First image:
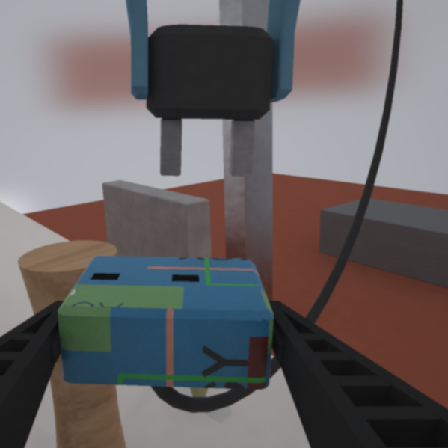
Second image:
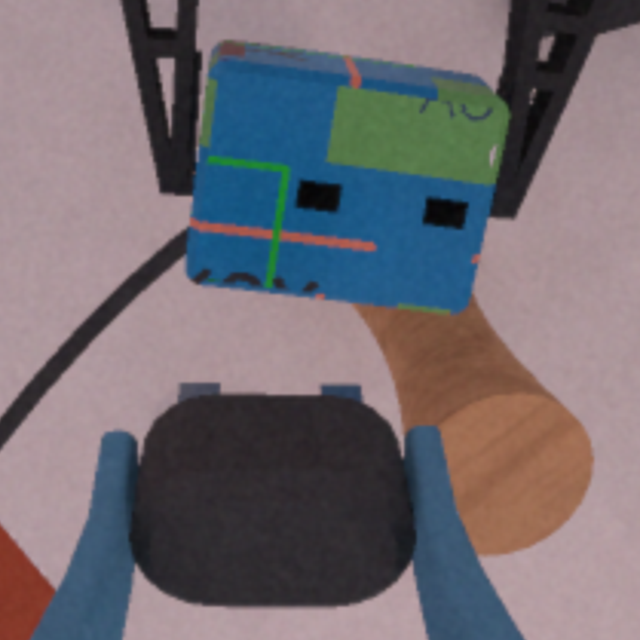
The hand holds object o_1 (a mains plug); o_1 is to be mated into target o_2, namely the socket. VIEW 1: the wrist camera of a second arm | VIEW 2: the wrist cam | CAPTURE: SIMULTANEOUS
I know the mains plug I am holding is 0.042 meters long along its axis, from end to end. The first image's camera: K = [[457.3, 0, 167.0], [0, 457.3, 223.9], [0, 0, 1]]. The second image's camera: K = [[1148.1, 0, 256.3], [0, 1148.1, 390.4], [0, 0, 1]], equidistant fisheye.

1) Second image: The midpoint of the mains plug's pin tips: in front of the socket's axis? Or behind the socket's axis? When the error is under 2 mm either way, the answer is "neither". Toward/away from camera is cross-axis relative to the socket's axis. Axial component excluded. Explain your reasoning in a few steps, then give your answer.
The second image: leading end at x=269, y=393, socket at x=382, y=204
The first image: leading end at x=205, y=175, socket at x=145, y=277
Let g be the gap along the axis, d the offset away from the second image's camera, and s the offset to the right in the second image
s ≈ -23.9 mm
In the second image it looks 21.6 mm out along the axis: 0.34 g + 0.92 d + 0.17 s = 21.6
In the first image it looks 31.2 mm out along the axis: 0.93 g + 0.36 d - 0.08 s = 31.2
Solving: g = 24.1 mm, d = 19.0 mm
Final answer: Behind
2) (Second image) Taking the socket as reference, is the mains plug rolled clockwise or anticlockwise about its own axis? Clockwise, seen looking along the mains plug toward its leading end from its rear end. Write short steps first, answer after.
Across its leading end, its midline runs from x=180, y=392 to x=359, y=394
Matched to the socket, that would run from x=180, y=383 to x=358, y=403
So it's rolled about 7° anticlockwise
Final answer: Anticlockwise
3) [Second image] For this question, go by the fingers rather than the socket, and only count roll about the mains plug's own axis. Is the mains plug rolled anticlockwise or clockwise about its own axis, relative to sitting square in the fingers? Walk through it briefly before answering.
Across its leading end, its midline runs from x=180, y=392 to x=359, y=394
Square in the fingers, that would run from x=180, y=395 to x=359, y=391
So it's rolled about 2° clockwise
Final answer: Clockwise
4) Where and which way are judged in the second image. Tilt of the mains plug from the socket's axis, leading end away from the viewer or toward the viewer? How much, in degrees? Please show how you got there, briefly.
If it were straight, the mains plug would be seen about 28° from end-on
It's seen about 29° from end-on
Its rear end leans 29 - 28 = 1° away from the viewer, so its leading end points toward the viewer
Final answer: 1° toward
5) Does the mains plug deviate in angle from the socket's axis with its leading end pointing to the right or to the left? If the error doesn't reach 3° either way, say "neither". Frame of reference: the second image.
neither
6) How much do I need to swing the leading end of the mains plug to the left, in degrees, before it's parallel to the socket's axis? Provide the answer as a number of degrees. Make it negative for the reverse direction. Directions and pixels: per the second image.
+1
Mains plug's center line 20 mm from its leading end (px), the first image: x=207, y=109
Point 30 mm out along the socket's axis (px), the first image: x=143, y=168
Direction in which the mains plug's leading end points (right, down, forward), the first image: [-0.02, 0.97, 0.24]
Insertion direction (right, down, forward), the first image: [0.00, 0.97, 0.25]
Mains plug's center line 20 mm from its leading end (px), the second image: x=271, y=461
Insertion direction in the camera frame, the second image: [-0.02, -0.47, 0.88]
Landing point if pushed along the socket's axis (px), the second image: x=266, y=328
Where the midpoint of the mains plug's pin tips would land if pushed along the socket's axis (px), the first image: x=203, y=249
